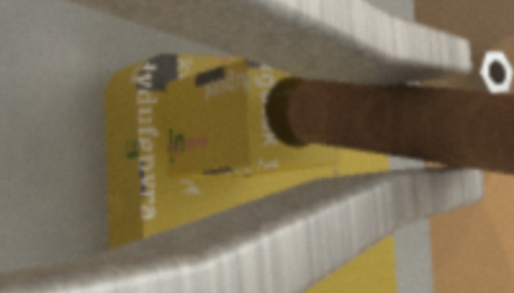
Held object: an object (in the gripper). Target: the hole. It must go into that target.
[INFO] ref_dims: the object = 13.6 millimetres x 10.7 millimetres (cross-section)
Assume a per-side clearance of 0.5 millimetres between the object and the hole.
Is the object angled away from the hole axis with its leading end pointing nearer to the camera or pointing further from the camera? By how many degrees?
Nearer, 2°

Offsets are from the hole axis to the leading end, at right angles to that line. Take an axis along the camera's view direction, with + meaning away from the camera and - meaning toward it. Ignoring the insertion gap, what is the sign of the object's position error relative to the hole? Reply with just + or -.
+

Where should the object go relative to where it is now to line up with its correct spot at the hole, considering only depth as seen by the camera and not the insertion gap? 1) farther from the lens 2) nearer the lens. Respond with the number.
2

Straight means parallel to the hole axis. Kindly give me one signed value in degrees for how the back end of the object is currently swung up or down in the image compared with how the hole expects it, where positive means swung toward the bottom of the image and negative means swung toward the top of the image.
+12°

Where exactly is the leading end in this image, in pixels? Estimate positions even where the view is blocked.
[314, 109]

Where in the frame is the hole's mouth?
[296, 111]

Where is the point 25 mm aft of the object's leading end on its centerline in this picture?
[400, 120]

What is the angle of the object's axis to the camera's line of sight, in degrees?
39°

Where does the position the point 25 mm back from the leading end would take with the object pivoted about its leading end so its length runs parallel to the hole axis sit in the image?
[392, 92]

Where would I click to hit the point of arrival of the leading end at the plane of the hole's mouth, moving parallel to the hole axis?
[305, 111]
